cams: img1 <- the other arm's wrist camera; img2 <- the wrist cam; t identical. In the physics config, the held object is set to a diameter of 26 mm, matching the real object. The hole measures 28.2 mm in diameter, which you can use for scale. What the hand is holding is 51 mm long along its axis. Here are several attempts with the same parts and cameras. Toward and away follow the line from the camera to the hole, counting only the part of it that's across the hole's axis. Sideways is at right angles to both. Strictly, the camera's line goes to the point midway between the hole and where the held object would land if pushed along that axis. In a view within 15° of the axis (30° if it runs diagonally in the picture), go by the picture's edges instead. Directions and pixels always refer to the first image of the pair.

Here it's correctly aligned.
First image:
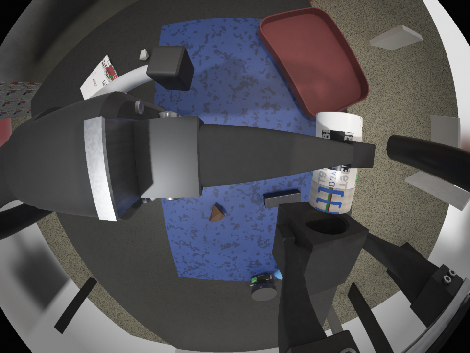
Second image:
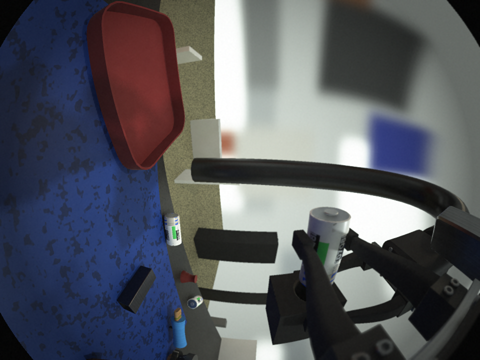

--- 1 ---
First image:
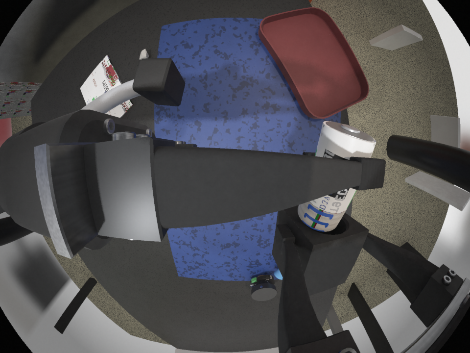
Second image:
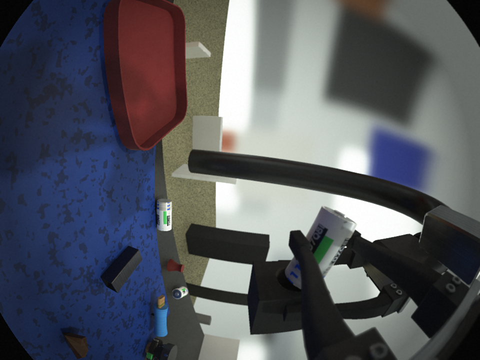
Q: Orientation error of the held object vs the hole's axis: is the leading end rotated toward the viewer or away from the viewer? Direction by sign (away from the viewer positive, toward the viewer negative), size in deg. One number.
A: 14
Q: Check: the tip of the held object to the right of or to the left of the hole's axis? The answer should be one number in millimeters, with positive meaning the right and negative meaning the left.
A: -5.3
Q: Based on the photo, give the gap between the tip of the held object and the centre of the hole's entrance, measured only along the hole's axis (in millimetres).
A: 5.1 mm

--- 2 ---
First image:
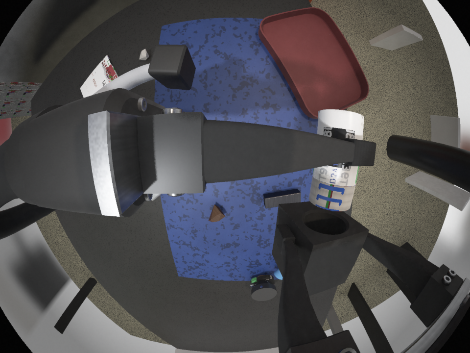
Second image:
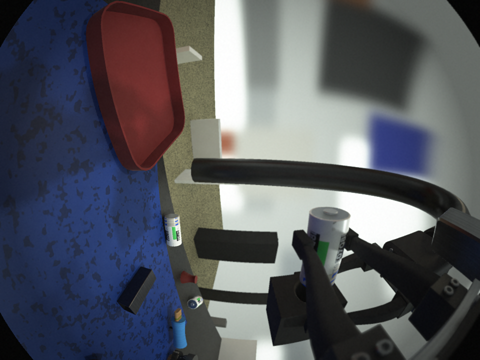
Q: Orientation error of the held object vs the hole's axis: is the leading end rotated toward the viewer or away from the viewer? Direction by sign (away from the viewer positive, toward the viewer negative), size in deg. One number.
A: -1
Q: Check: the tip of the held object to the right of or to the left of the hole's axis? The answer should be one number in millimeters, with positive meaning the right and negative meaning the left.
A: -0.3
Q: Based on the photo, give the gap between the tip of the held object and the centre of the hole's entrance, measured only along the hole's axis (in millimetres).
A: 12.0 mm

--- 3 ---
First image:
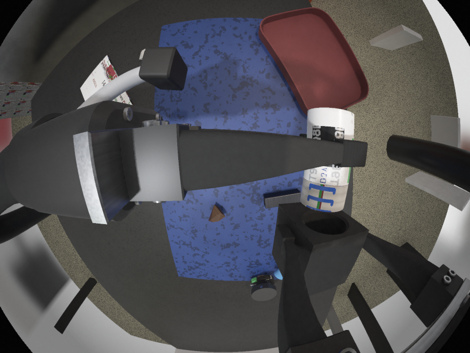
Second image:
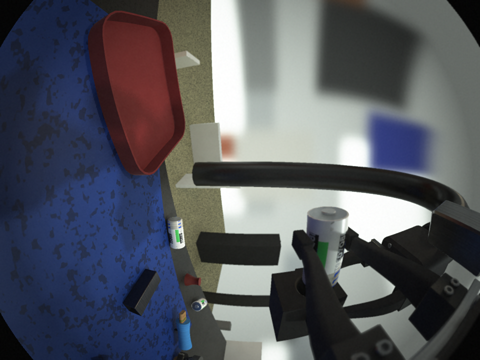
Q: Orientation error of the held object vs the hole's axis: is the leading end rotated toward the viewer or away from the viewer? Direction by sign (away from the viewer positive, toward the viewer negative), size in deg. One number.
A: -3
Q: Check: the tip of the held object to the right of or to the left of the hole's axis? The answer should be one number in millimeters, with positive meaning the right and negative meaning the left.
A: -4.6
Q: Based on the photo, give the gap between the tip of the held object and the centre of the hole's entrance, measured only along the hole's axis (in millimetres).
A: 11.8 mm

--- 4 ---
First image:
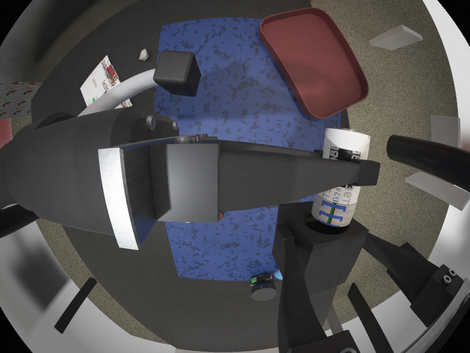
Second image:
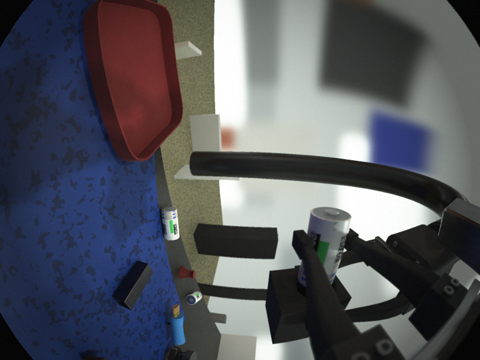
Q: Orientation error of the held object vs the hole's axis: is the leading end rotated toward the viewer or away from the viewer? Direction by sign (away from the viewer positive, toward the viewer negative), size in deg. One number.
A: 0
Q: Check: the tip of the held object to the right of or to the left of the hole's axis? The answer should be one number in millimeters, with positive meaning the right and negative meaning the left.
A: 2.5
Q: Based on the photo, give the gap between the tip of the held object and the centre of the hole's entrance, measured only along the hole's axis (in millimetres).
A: 2.8 mm

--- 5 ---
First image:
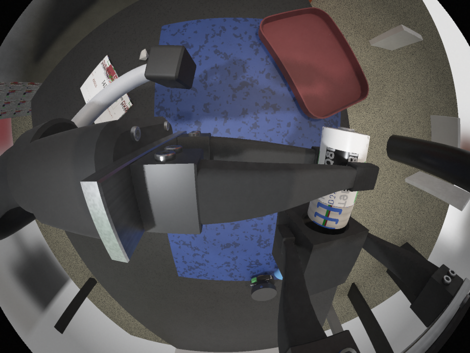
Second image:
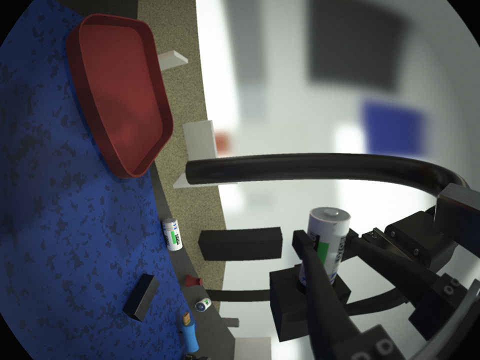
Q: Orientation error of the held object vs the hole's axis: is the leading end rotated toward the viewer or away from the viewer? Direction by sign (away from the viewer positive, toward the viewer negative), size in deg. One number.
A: 4
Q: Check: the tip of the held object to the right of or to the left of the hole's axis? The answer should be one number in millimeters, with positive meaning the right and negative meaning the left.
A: 0.5
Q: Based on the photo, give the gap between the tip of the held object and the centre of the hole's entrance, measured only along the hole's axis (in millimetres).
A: 3.2 mm
